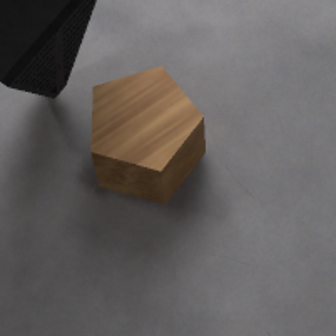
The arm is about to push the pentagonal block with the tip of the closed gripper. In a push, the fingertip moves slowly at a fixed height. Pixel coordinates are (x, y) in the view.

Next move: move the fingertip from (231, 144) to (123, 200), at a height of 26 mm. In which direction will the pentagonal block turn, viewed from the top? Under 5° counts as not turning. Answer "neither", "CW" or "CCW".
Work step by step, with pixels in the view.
In the view, it goes mostly left.
The center of mass is at (144, 136). Projected to the push's height, it's at (144, 131).
The push's line passes below the center of mass.
Pushing left, below the center of mass, turns it clockwise.
Answer: CW
